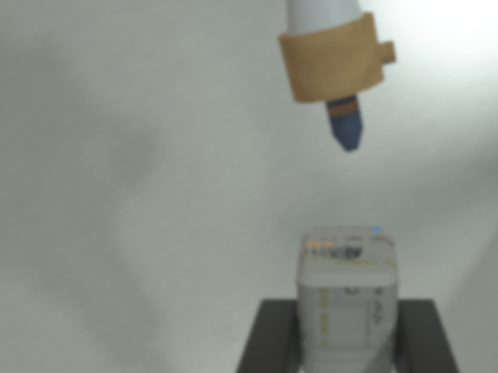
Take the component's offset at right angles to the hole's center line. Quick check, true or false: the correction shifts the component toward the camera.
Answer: True
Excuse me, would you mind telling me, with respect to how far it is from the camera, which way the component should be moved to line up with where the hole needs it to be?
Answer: Nearer the camera
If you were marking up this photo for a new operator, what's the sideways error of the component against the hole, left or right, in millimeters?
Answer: Right, 1 mm
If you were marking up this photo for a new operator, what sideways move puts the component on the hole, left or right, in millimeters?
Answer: Left, 1 mm
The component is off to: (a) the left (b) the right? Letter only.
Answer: b
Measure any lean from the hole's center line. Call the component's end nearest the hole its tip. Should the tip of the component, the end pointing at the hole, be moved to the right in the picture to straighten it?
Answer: No
